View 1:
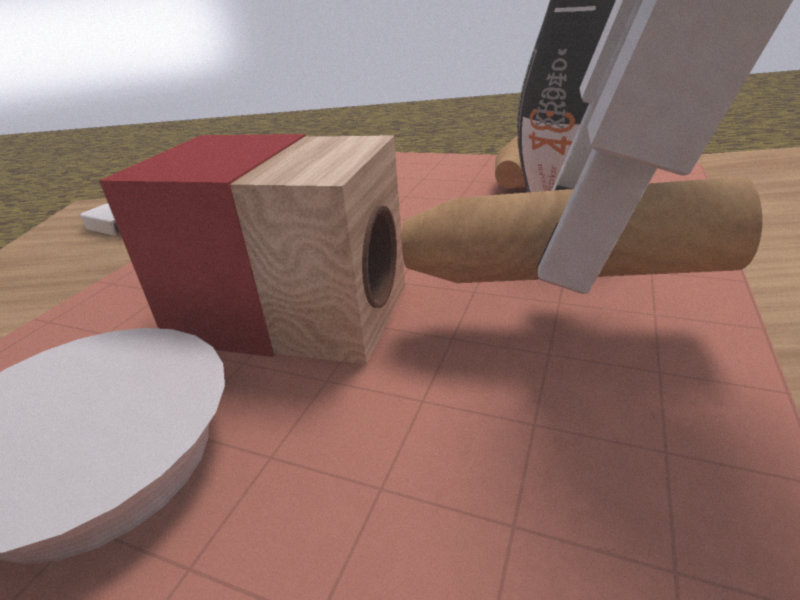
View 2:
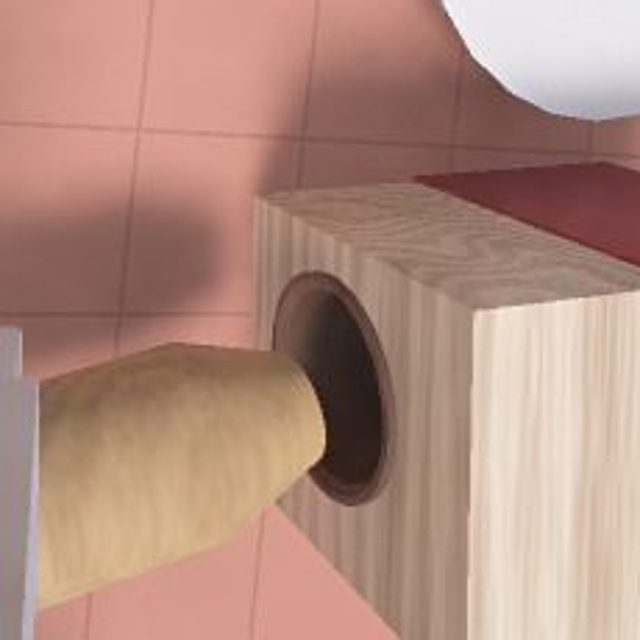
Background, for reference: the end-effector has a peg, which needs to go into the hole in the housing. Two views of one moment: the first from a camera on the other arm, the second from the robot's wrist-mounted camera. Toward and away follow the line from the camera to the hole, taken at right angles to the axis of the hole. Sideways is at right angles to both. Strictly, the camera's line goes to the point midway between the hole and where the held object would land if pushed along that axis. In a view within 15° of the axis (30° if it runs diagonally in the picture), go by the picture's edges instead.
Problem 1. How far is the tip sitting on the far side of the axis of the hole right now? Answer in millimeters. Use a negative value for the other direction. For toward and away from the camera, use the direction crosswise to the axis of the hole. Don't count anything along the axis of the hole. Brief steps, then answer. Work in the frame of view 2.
View 2: tip at [295, 405], hole at [324, 385]
View 1: tip at [405, 244], hole at [383, 257]
Let g be the gap along the axis, d the offset away from view 2's camera, and s the offset downward in view 2
s ≈ 2.5 mm
In view 2 it looks 5.3 mm out along the axis: 0.88 g + 0.47 d = 5.3
In view 1 it looks -5.2 mm across the axis (down is positive): 0.58 d - 0.82 s = -5.2
Solving: g = 8.9 mm, d = -5.4 mm
Answer: -5.4
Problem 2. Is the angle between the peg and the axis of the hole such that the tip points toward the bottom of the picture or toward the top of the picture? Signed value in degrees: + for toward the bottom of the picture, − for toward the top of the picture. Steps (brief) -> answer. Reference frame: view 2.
Tip at [295, 405]
30 mm back along its center line: [127, 461]
If it were straight, that would be at [122, 430]
The difference has a component of 30.9 px toward the bottom of the picture
At about 7.08 px/mm, that's 30.9 / 7.08 = 4.4 mm
Its back end leans asin(4.4 / 30) = 8° that way, so its tip points toward the top of the picture
Answer: -8
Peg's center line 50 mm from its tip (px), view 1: [550, 235]
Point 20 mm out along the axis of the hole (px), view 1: [436, 260]
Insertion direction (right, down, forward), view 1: [-0.96, -0.08, 0.27]
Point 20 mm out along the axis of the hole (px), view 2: [217, 400]
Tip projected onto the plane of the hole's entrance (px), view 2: [342, 398]
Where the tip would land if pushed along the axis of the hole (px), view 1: [381, 243]
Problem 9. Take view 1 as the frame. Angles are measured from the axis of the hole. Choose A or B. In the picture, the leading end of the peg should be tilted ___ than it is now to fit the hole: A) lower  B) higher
B
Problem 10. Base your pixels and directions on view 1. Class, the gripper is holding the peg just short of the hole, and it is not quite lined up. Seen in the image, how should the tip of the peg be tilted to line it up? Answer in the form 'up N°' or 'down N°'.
up 6°
